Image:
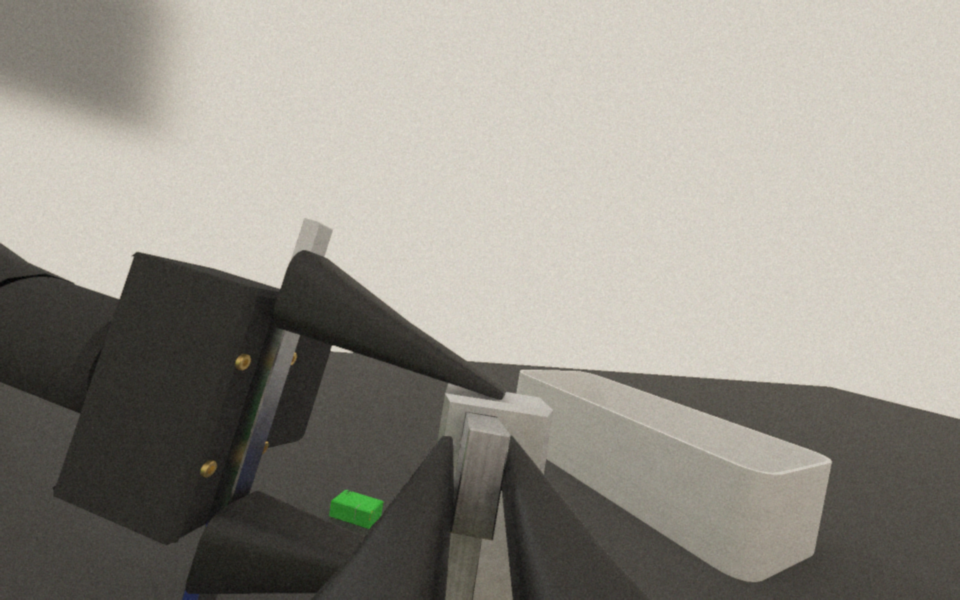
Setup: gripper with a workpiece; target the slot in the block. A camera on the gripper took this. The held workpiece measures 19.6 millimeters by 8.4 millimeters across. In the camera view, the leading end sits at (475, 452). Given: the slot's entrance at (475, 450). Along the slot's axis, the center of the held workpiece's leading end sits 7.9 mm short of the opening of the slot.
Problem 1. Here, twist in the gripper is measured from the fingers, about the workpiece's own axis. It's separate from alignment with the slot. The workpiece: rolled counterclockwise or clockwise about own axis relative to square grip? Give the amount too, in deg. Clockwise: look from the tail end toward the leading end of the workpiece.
clockwise, 11 degrees

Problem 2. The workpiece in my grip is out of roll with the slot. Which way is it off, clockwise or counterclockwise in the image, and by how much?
Clockwise, by 2°.

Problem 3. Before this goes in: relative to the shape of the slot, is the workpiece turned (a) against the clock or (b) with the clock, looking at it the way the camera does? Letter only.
b

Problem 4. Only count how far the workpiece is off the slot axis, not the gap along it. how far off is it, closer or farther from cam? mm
closer, 1.7 mm

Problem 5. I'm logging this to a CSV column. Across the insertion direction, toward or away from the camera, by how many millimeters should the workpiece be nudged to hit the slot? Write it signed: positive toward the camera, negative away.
-1.7

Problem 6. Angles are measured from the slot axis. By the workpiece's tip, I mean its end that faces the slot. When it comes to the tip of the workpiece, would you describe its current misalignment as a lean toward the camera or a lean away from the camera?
Away

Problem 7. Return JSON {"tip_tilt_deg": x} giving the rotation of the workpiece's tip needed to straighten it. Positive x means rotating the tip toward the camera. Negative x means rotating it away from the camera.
{"tip_tilt_deg": 6}

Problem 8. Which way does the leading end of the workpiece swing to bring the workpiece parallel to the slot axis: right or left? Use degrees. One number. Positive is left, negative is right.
-1

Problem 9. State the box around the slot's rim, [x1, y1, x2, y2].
[453, 411, 497, 489]

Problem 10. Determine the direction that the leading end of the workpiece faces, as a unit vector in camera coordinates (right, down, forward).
[-0.04, 0.16, 0.99]

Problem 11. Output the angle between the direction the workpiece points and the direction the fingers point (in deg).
20 degrees

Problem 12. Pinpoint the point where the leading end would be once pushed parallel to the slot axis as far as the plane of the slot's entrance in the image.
(474, 444)

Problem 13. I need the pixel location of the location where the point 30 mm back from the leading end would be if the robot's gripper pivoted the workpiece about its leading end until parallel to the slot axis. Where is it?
(478, 495)

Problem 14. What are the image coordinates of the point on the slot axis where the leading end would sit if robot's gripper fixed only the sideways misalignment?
(476, 458)

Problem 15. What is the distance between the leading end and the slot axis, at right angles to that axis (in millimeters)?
1.7 mm
